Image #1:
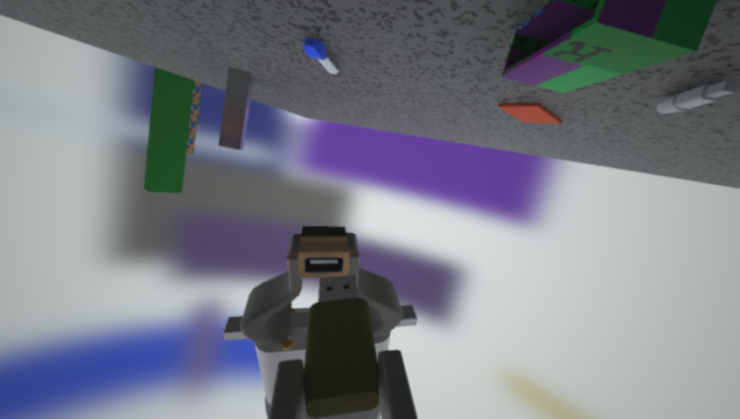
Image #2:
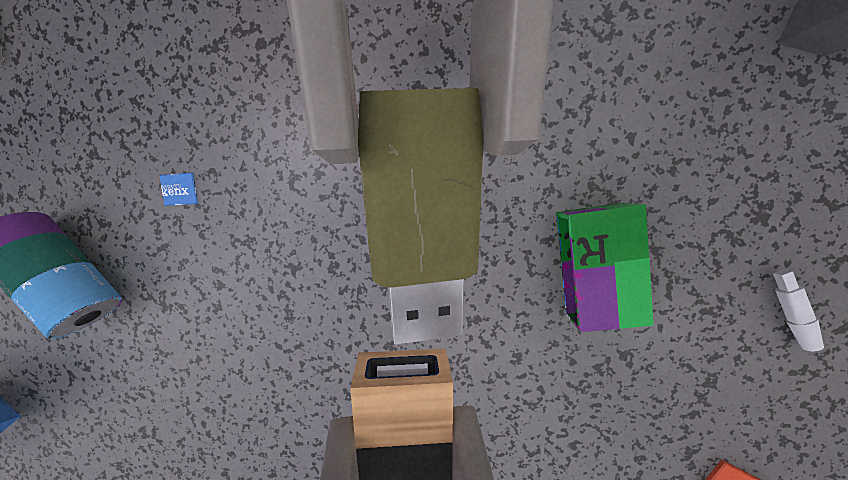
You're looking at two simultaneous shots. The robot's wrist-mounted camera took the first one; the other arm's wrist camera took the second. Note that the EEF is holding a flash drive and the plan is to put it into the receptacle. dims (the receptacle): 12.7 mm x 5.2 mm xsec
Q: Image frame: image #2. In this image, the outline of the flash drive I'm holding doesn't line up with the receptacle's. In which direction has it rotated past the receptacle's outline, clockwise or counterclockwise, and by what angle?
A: Counterclockwise, 7°.
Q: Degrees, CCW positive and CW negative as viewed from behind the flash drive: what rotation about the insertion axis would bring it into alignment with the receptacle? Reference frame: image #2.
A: -7°
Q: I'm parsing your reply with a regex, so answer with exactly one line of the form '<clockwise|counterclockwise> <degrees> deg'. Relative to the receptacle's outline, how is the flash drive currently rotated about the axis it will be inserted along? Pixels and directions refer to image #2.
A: counterclockwise 7 deg
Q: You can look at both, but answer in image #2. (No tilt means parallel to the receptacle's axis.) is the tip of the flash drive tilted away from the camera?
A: yes
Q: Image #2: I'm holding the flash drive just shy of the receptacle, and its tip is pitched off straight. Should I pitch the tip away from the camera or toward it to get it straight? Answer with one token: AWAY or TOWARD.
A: TOWARD
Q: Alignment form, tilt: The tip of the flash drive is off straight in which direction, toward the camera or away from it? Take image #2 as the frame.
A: The tip is off straight by 7° away from the camera.
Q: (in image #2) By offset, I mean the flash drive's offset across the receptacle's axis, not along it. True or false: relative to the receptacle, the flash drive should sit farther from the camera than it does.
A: True
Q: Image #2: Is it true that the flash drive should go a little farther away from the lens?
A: Yes
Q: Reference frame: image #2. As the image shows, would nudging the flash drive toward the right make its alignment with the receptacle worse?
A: Yes
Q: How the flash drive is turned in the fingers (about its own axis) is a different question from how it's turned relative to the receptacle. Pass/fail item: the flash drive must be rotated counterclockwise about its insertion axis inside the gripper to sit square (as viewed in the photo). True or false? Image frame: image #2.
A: False
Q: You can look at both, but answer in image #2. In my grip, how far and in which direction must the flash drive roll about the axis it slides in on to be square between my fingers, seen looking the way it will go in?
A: 2° clockwise
